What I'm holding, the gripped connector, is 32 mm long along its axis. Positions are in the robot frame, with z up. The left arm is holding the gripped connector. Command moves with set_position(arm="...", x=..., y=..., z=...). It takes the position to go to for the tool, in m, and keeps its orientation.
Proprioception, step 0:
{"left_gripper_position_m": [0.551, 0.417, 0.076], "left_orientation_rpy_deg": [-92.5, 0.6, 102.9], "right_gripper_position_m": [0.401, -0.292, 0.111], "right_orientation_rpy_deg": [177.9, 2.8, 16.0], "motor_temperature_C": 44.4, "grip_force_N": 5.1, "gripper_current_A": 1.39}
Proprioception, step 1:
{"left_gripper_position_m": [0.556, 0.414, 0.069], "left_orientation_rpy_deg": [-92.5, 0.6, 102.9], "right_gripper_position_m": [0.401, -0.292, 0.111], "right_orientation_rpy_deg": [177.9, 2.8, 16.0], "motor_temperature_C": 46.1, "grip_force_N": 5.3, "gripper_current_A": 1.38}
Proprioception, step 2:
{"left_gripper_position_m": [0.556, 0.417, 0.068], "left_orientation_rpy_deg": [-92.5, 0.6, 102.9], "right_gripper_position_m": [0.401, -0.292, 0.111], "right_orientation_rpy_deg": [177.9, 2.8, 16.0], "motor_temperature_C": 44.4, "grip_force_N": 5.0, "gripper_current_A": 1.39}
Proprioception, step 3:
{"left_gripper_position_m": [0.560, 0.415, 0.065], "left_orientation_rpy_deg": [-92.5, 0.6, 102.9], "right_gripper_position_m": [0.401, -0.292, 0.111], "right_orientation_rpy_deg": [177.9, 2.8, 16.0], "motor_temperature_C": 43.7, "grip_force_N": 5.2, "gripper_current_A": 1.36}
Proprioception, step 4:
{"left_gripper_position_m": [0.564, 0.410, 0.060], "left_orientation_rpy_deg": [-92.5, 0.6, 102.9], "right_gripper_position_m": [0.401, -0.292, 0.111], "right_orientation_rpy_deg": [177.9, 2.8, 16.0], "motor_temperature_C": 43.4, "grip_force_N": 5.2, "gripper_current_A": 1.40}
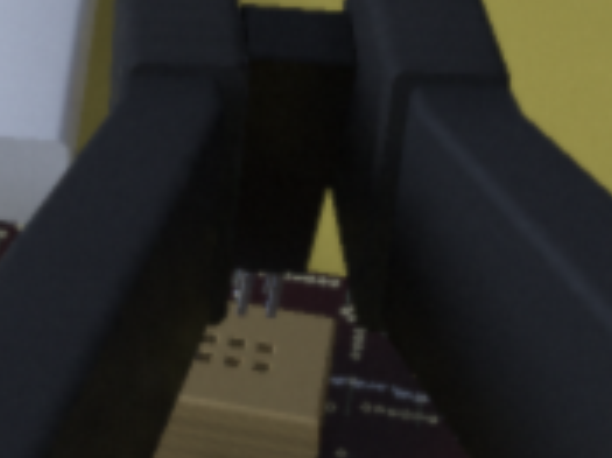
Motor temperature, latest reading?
43.4 C
